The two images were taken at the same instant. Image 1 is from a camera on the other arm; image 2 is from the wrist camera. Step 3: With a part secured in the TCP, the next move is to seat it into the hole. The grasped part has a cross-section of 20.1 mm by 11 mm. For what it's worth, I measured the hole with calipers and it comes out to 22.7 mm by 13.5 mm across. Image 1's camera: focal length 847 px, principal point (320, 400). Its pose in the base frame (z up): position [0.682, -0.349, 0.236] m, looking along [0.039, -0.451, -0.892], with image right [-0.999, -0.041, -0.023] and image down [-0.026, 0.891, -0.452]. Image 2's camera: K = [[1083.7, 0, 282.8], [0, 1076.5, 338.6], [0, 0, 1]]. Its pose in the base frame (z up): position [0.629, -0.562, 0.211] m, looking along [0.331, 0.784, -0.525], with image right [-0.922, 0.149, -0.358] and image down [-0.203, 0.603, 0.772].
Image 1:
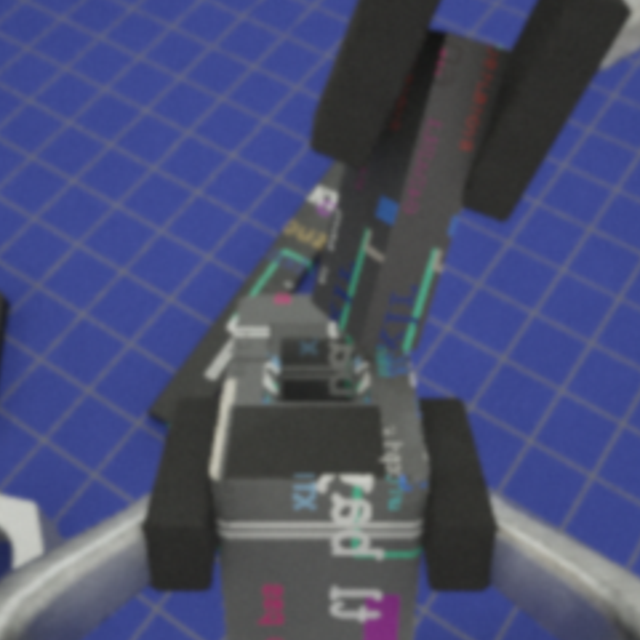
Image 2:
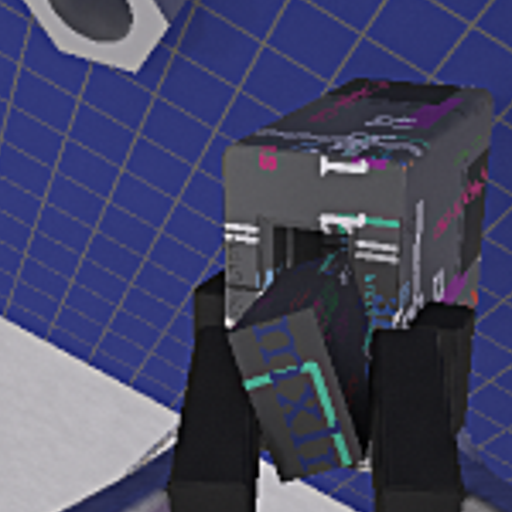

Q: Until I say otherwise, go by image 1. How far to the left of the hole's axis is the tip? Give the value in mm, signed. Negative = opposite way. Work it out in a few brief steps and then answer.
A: Tip at (361, 325), hole at (316, 359)
Gap along the axis ≈ 6.8 mm
Pushed straight in, it lands at (360, 359)
Its miss has a component of 43.4 px to the right
Scale that way ≈ 5.74 px/mm
Offset = 43.4 / 5.74 = 7.6 mm
=> -7.6
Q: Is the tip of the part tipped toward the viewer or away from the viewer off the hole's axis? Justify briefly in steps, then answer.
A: If it were straight, the part would be seen about 61° from end-on
It's seen about 74° from end-on
Its rear end leans 74 - 61 = 13° away from the viewer, so its tip points toward the viewer
=> Toward
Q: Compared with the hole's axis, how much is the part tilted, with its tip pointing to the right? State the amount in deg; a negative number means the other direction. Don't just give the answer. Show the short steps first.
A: Tip at (361, 325)
30 mm back along its center line: (411, 147)
If it were straight, that would be at (366, 149)
The difference has a component of 46.9 px to the right
At about 6.54 px/mm, that's 46.9 / 6.54 = 7.2 mm
Its rear end leans asin(7.2 / 30) = 14° that way, so its tip points to the left
=> -14
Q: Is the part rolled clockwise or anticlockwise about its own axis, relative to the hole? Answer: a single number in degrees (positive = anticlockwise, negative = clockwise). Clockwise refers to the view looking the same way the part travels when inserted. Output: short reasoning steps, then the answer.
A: Across its tip, its midline runs from (332, 322) to (388, 328)
Matched to the hole, that would run from (330, 318) to (392, 332)
So it's rolled about 22° anticlockwise
=> 22
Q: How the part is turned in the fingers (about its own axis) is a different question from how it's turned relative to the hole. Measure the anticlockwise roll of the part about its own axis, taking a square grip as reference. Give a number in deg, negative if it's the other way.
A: 19
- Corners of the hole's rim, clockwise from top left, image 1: (280, 327), (353, 327), (358, 395), (275, 395)
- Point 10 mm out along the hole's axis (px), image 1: (316, 308)
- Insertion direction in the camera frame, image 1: [0.00, 0.83, 0.56]
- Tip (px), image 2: (333, 318)
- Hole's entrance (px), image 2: (305, 296)
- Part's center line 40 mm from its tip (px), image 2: (303, 382)
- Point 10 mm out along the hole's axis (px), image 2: (282, 317)
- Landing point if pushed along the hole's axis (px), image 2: (347, 303)
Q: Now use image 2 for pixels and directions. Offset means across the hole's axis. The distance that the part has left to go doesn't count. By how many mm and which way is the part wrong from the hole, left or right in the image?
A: 7.6 mm right
